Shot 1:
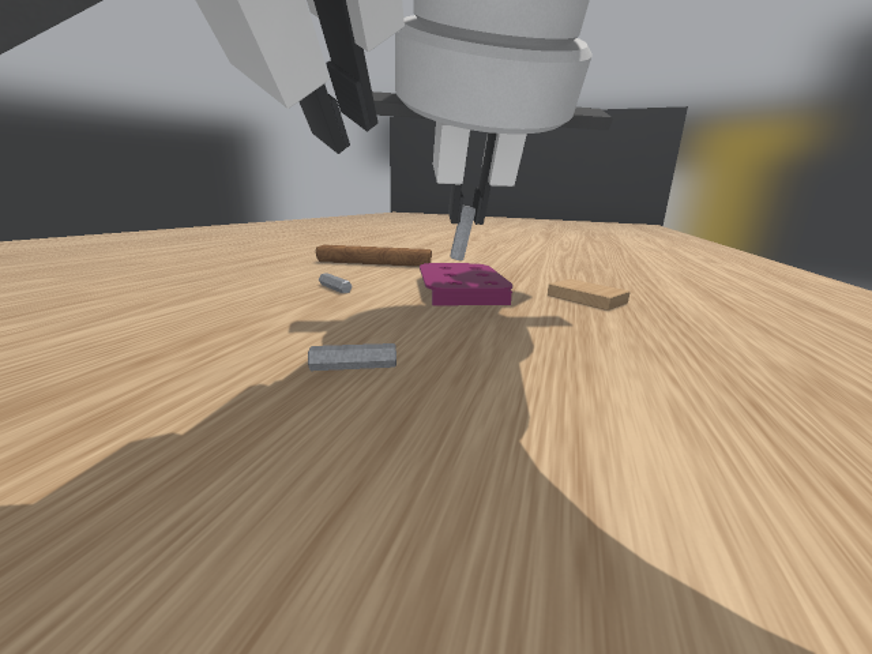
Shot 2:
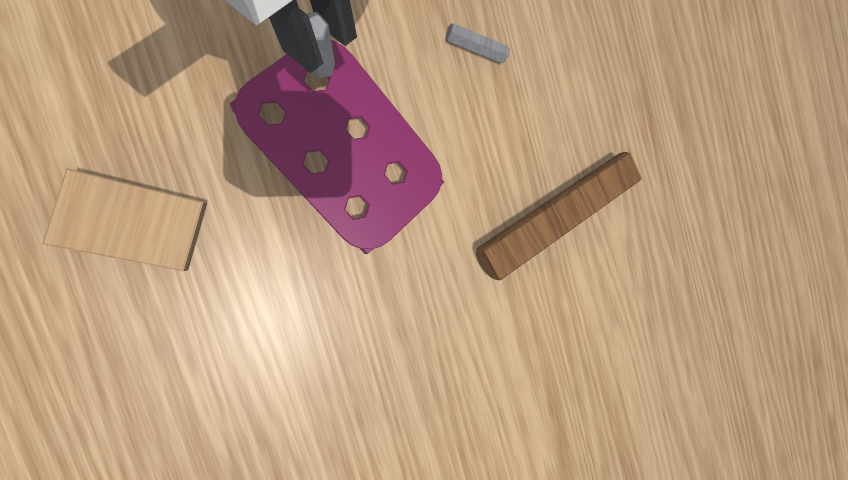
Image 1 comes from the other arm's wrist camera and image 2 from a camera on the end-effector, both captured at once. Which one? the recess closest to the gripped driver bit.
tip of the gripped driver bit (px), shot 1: (456, 258)
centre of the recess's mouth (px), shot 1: (455, 282)
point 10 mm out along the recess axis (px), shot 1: (456, 267)
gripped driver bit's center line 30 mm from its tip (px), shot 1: (468, 209)
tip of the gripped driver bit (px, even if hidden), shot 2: (322, 66)
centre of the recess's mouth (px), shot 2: (316, 78)
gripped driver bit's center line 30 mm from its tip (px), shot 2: (313, 28)
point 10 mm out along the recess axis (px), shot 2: (318, 68)
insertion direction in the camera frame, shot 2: [-0.34, 0.02, 0.94]
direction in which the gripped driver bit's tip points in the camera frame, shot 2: [-0.16, -0.06, 0.98]
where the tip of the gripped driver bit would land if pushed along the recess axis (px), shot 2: (319, 82)
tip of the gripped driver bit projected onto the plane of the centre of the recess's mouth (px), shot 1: (455, 282)
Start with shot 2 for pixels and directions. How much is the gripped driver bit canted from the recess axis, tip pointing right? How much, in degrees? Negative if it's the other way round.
9
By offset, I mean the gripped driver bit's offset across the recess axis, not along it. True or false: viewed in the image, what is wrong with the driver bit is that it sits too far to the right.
True
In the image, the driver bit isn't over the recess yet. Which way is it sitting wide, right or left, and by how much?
Right, 1.3 mm
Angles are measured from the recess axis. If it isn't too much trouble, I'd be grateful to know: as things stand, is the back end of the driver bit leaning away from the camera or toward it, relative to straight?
Toward
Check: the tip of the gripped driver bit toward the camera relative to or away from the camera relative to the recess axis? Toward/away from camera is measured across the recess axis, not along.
toward
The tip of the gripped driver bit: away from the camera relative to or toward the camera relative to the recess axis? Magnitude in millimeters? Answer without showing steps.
toward, 1.1 mm
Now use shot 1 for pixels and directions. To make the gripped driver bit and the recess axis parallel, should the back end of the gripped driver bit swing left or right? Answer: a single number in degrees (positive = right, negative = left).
-11
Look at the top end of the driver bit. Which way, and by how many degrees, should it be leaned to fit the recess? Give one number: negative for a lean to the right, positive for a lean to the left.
+11°
